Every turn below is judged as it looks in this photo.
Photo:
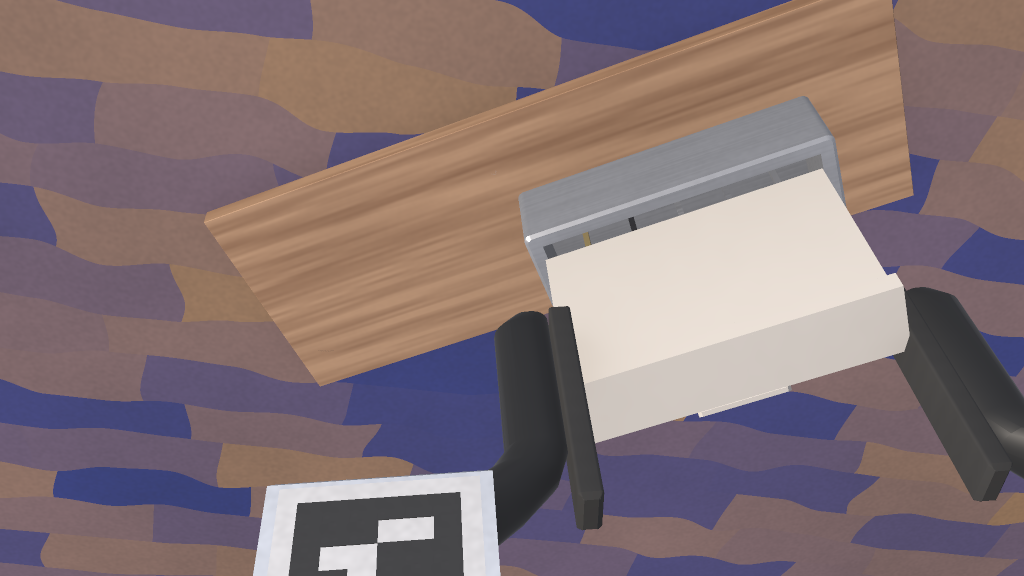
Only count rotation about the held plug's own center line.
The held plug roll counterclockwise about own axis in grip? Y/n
Yes
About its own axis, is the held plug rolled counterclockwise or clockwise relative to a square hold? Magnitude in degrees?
Counterclockwise, 19 deg
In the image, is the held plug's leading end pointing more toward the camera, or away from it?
Away
